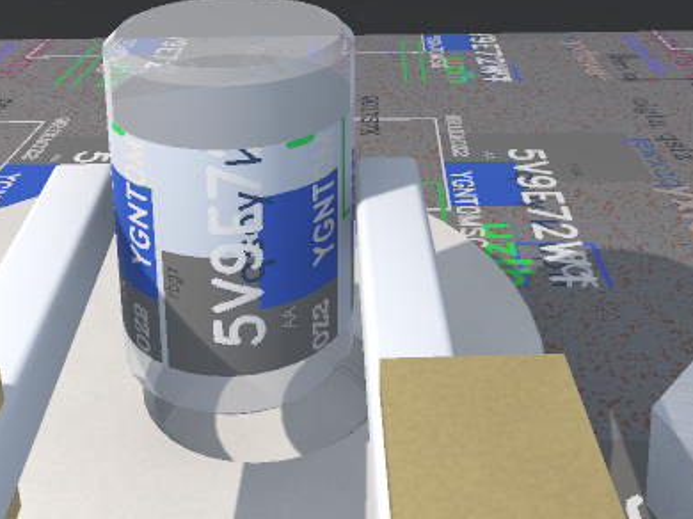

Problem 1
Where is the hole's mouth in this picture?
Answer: [267, 370]
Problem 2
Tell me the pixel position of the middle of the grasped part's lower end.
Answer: [241, 340]
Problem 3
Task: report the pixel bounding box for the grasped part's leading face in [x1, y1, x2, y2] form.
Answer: [137, 281, 342, 414]
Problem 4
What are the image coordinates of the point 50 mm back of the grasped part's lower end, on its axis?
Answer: [232, 84]
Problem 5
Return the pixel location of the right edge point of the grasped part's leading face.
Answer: [341, 332]
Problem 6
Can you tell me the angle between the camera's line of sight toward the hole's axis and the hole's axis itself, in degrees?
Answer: 53°
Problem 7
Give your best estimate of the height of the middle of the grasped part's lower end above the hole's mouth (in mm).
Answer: 13 mm
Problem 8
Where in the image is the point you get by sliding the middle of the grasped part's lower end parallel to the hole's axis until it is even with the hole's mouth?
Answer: [244, 402]
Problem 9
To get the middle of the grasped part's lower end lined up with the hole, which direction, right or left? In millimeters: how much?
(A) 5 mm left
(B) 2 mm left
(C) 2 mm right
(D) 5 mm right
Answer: D
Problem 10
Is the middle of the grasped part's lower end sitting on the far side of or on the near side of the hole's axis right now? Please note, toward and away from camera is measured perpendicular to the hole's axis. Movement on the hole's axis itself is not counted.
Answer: Near side
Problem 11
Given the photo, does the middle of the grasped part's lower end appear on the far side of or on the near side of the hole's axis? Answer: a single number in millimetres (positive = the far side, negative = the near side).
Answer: -8
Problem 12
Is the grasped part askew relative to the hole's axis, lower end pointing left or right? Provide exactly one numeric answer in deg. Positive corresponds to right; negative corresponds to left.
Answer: -1
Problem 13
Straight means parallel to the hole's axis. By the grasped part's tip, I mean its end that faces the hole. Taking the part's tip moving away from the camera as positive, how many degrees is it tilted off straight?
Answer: 2°
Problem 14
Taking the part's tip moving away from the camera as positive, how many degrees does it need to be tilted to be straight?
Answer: -2°
